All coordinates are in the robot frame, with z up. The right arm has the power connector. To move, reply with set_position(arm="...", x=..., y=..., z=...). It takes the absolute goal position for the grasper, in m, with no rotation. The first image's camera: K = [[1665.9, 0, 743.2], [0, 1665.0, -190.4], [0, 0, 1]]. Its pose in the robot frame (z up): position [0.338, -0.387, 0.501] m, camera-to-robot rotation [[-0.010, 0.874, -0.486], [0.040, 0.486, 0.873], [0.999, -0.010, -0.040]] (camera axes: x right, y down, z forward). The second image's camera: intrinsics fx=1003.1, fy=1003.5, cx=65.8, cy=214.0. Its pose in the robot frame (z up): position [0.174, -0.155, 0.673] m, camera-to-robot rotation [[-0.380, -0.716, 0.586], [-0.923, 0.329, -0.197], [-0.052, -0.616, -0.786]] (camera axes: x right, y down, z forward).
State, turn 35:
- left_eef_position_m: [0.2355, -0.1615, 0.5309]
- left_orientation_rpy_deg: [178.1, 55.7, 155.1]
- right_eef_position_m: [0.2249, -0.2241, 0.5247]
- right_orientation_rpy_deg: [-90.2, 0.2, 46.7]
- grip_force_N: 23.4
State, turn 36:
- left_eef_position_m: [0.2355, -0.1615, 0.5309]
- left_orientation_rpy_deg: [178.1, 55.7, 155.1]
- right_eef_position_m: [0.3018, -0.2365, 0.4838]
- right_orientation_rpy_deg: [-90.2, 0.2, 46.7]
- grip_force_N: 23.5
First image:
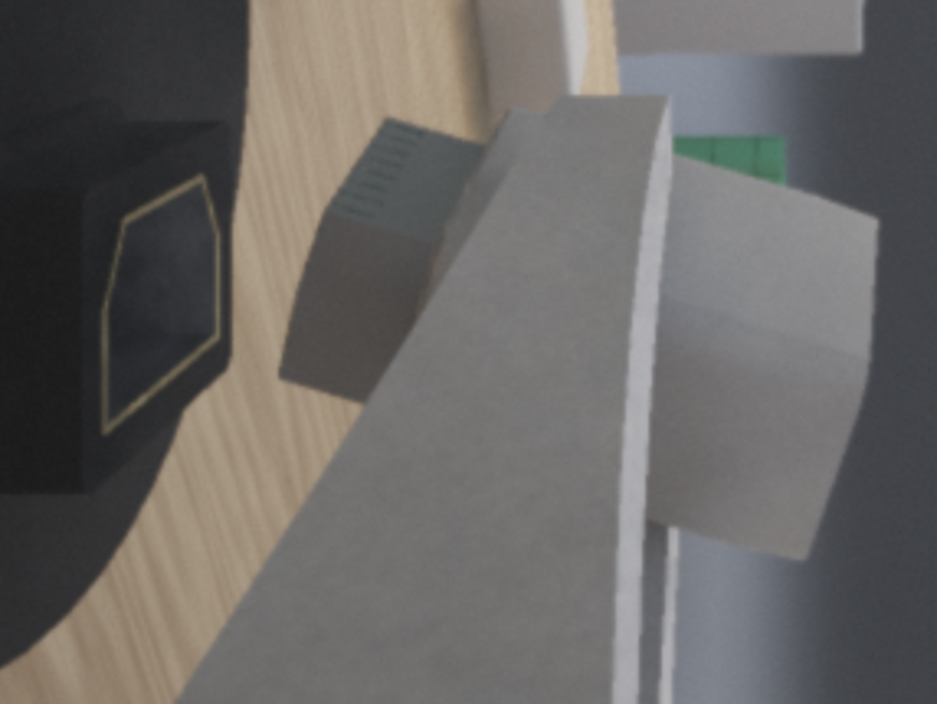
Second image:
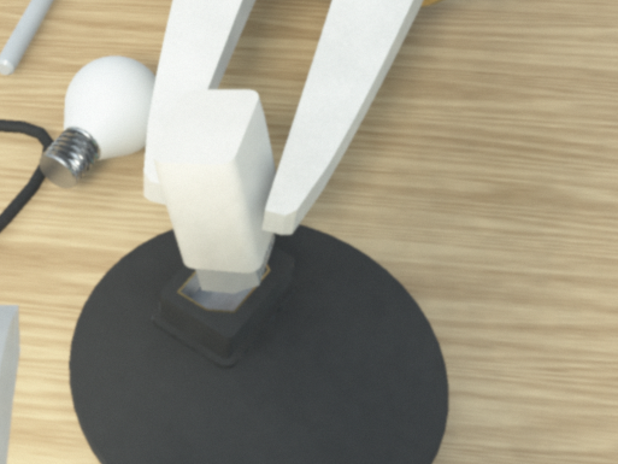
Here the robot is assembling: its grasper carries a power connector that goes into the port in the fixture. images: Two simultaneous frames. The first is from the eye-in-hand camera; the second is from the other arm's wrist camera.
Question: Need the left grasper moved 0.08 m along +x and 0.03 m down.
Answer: set_position(arm="left", x=0.3155, y=-0.1615, z=0.5009)

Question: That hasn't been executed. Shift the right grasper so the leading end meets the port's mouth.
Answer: set_position(arm="right", x=0.3069, y=-0.2367, z=0.4694)
